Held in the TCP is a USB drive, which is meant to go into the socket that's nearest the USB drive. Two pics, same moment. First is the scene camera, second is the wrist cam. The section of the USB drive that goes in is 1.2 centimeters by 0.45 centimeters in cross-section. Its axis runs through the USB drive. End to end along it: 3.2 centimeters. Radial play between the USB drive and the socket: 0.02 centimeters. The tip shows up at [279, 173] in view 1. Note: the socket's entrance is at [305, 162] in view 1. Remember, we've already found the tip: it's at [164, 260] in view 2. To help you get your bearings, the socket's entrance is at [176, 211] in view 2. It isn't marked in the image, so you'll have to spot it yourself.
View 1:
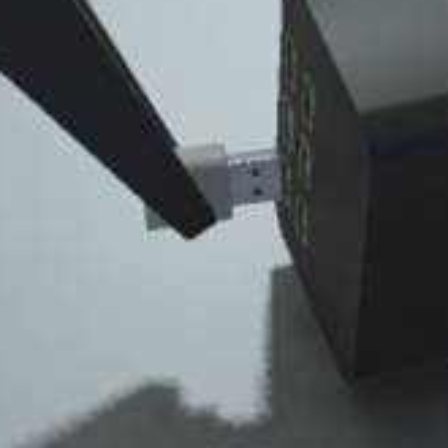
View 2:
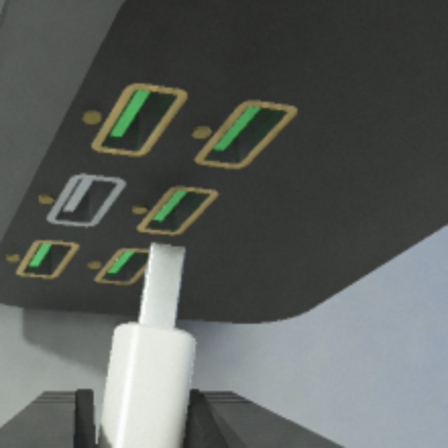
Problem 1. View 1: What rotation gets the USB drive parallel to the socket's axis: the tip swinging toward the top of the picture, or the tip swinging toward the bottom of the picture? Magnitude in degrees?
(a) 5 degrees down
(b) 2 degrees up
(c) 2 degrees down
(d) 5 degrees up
d

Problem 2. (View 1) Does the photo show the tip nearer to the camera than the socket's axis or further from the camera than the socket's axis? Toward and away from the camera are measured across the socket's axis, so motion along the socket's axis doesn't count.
Further

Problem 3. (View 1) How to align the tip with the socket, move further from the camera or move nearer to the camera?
Nearer

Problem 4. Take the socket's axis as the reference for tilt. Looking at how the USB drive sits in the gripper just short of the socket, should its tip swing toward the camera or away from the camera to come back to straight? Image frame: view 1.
Its tip should swing 9° away from the camera.

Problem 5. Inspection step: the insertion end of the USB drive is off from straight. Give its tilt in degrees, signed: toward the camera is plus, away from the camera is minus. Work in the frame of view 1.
9°

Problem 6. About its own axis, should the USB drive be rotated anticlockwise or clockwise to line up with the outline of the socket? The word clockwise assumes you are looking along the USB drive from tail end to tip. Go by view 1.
Clockwise

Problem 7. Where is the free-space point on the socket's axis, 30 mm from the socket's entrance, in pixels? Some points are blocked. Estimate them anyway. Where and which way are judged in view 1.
[181, 189]

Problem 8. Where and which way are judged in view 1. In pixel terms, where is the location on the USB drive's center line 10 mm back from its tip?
[237, 179]

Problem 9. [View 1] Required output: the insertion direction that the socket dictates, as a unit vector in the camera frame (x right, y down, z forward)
[0.96, -0.22, 0.16]

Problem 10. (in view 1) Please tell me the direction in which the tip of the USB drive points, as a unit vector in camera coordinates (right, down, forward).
[0.99, -0.14, 0.01]

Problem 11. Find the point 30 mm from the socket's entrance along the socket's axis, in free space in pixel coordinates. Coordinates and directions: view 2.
[187, 429]

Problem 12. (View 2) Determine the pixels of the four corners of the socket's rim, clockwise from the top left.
[176, 189], [211, 193], [175, 231], [143, 228]

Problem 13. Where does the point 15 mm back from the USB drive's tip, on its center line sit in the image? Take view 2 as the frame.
[149, 366]

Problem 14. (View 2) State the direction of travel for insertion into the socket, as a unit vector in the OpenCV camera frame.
[-0.02, -0.97, 0.22]

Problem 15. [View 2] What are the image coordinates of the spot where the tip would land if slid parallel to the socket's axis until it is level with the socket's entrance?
[162, 220]

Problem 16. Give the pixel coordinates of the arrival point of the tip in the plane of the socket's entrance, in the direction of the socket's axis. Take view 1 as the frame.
[303, 168]

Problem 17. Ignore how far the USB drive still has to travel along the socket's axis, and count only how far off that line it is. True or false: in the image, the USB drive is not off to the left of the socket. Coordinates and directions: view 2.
False

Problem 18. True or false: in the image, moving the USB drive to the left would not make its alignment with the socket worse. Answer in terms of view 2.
False
